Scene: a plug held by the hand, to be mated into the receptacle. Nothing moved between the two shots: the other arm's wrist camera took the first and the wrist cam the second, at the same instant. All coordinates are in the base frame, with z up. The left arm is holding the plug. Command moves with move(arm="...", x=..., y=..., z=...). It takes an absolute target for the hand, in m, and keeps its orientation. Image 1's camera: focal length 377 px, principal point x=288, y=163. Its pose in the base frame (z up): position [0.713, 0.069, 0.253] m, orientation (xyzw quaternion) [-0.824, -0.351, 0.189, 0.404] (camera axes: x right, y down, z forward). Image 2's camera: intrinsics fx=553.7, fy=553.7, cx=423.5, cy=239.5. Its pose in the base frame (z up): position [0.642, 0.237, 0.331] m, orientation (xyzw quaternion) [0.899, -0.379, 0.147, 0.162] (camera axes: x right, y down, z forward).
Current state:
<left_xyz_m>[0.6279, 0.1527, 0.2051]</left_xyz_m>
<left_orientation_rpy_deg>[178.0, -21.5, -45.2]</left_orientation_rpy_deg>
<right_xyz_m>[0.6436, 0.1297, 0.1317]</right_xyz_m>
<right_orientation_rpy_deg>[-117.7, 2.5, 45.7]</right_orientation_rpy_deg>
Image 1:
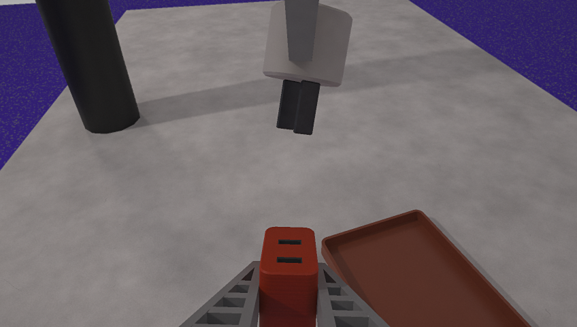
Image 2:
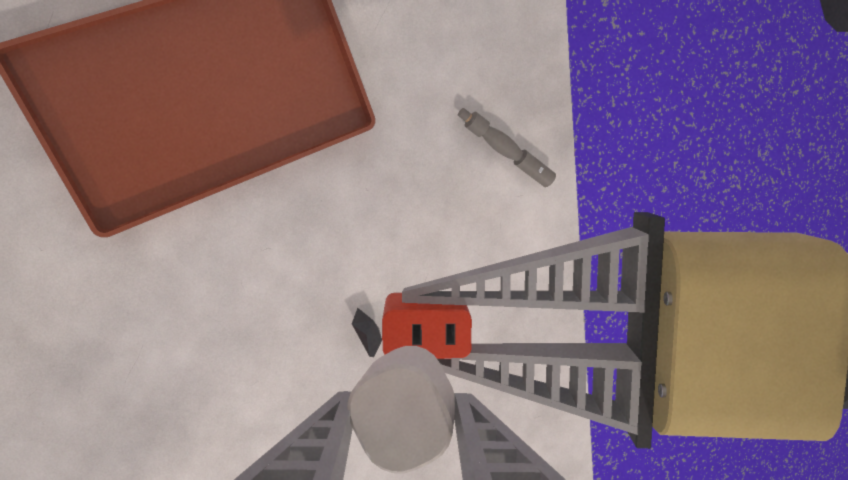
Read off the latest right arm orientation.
[-117.7, 2.5, 45.7]
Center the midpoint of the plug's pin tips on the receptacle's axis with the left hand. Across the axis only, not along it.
move(arm="left", x=0.6324, y=0.1481, z=0.2076)
